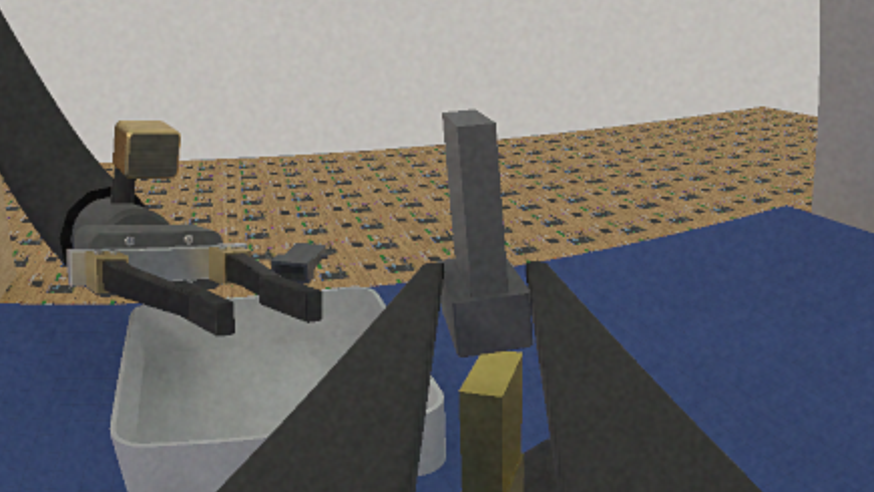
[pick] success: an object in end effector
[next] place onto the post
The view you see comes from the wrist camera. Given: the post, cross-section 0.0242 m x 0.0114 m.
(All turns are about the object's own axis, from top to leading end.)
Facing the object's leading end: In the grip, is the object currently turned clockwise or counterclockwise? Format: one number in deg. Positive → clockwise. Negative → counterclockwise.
11

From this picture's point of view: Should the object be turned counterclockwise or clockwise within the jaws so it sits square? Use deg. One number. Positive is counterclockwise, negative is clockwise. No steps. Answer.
-11
